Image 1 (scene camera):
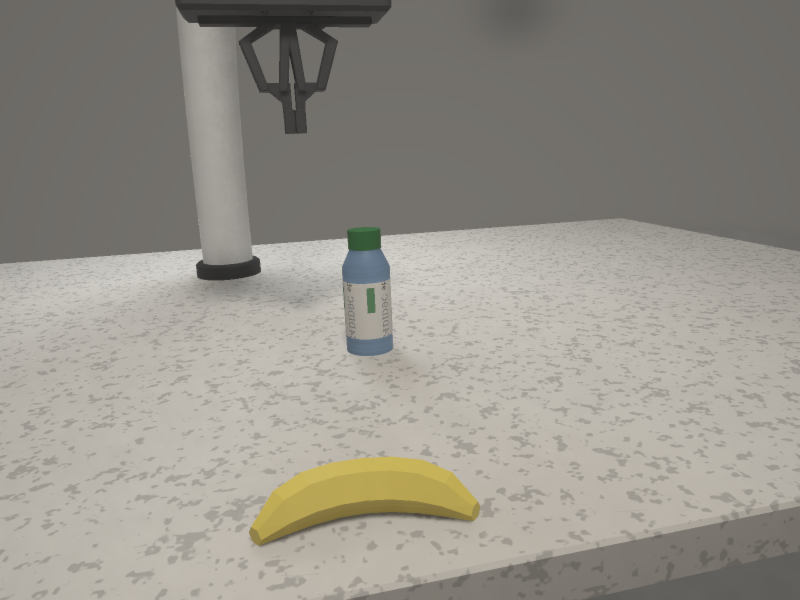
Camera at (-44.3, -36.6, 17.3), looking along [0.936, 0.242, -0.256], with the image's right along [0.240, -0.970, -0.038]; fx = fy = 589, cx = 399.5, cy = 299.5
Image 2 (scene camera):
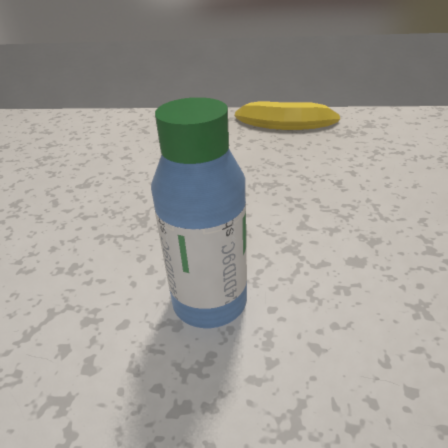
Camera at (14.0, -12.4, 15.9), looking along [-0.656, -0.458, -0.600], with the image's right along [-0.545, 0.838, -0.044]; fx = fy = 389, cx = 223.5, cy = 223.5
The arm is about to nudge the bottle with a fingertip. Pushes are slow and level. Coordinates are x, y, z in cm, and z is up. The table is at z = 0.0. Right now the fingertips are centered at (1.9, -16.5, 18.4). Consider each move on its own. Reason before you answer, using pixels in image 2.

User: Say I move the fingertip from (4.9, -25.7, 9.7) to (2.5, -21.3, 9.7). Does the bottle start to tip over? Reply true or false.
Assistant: Center of mass: (203, 230)
Path: (77, 132) to (199, 130)
The push is 9.7 cm up, and the edge of the base is 2.0 cm past the center of mass.
Tipping takes table friction over about 0.2, and most tables have more.
Answer: true

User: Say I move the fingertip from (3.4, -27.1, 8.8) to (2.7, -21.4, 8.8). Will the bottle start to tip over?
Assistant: Center of mass: (203, 230)
Path: (88, 131) to (196, 151)
The push is 8.8 cm up, and the edge of the base is 2.0 cm past the center of mass.
Tipping takes table friction over about 0.2, and most tables have more.
Answer: Yes.
